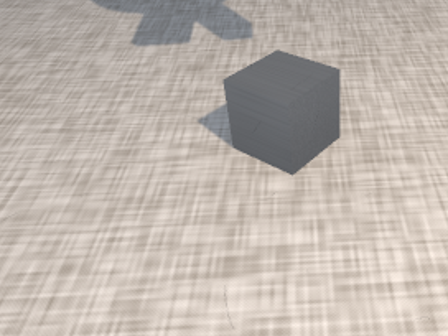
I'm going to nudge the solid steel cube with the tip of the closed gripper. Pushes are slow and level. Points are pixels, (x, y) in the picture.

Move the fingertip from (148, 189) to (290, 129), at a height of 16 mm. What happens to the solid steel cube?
It slides, and turns counterclockwise by about 35° (seen from above).
